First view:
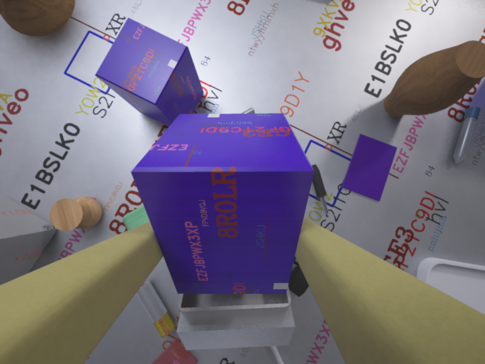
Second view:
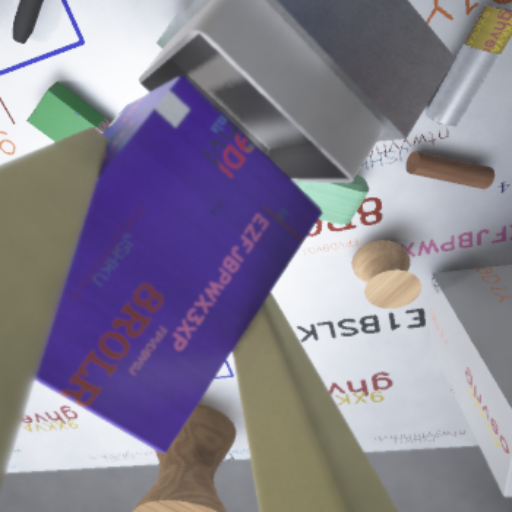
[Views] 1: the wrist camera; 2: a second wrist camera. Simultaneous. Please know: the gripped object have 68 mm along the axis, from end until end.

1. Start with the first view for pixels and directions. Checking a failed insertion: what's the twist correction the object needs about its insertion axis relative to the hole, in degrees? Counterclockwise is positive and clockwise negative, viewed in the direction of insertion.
2°
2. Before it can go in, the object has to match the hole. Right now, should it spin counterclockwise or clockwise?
counterclockwise
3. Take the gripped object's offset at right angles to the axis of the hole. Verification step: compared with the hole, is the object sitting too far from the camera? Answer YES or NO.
NO
